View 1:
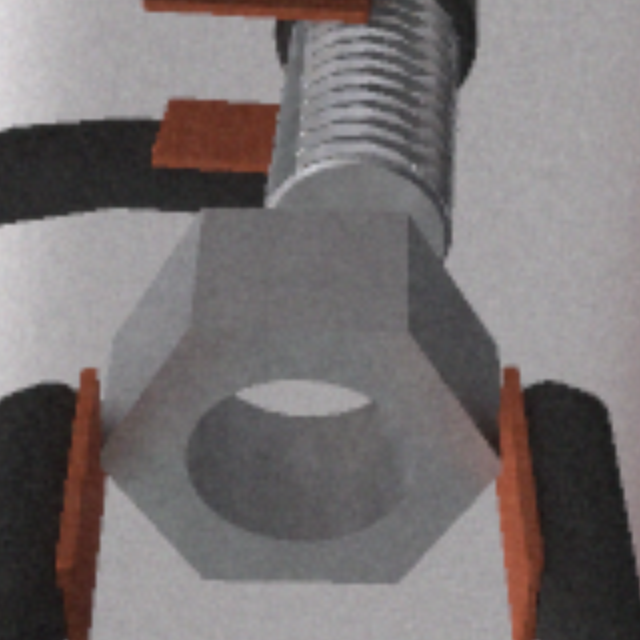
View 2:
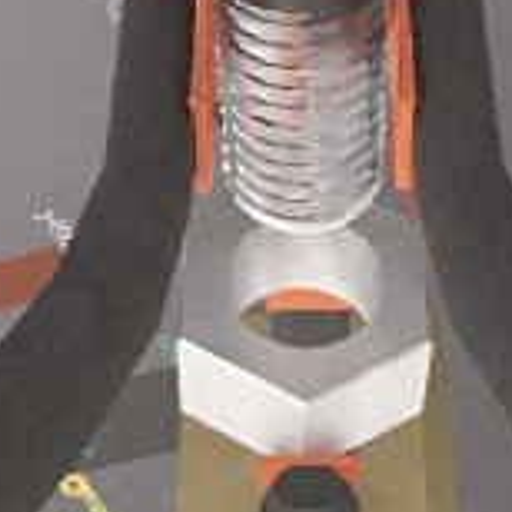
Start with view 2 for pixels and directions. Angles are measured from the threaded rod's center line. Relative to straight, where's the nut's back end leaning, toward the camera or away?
It's leaning away from the camera.
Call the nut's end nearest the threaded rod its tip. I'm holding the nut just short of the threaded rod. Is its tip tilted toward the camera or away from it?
Toward the camera.
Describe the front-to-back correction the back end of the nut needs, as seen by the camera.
Leaning toward the camera
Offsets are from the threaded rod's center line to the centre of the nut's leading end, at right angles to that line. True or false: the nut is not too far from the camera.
True
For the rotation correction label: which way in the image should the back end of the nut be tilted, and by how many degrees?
Right, 2°
